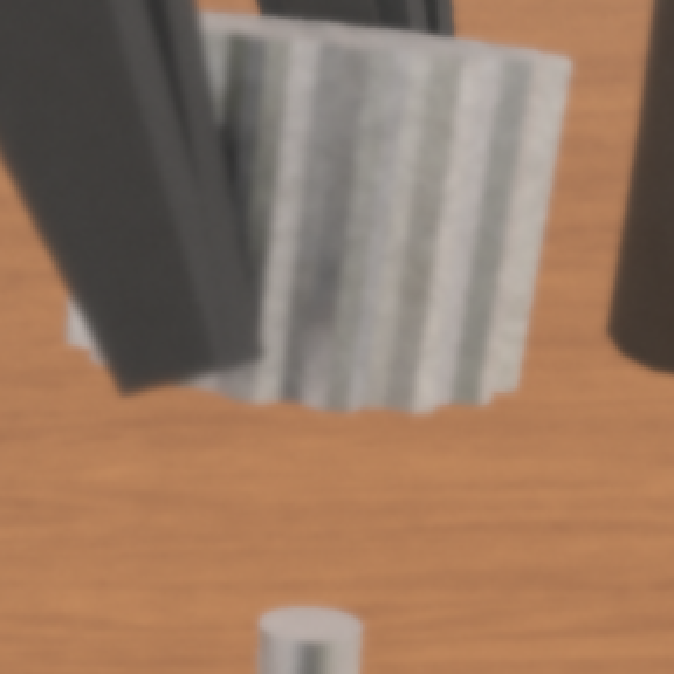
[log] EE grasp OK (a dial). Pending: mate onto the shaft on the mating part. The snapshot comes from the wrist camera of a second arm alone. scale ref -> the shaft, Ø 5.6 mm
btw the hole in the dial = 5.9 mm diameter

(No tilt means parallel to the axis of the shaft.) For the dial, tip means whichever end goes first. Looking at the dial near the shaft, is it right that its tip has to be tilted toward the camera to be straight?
Yes
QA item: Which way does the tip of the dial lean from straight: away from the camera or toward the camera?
The tip leans 2° away from the camera.
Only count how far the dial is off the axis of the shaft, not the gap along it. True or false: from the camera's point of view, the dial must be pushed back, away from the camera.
False
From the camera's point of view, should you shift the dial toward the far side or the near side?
The near side
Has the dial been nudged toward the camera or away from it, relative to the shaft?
Away from it
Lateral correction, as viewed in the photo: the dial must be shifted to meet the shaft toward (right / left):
Right
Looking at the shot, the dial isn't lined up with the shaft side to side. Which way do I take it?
Right
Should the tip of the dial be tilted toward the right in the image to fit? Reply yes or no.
yes
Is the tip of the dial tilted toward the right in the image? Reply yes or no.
no
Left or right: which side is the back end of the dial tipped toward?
Right
